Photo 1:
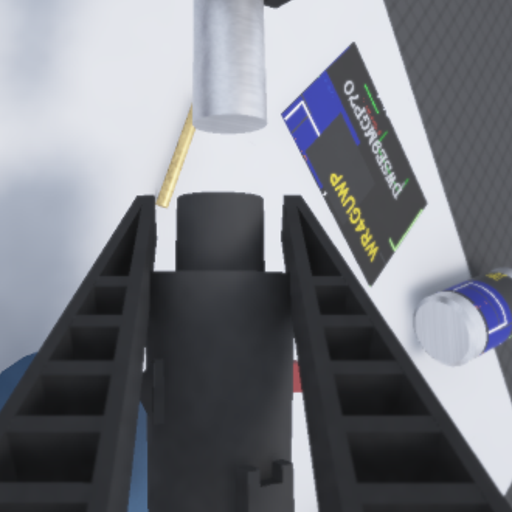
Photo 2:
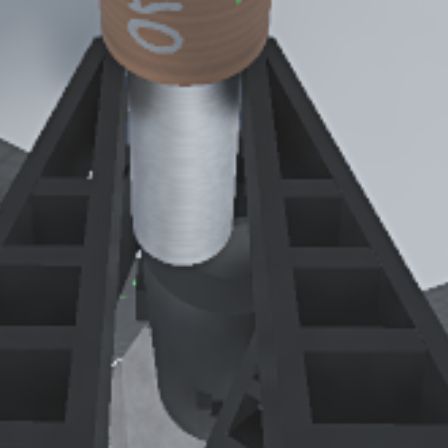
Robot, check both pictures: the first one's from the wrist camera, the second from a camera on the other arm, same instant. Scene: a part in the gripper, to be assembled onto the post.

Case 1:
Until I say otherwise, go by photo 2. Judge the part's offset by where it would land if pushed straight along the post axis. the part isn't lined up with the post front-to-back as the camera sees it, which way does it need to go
forward, toward the camera
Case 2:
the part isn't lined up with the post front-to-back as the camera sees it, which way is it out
back, away from the camera
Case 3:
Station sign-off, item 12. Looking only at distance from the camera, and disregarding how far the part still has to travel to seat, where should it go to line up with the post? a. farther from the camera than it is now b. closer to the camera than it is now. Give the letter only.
b
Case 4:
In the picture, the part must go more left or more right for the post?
More left
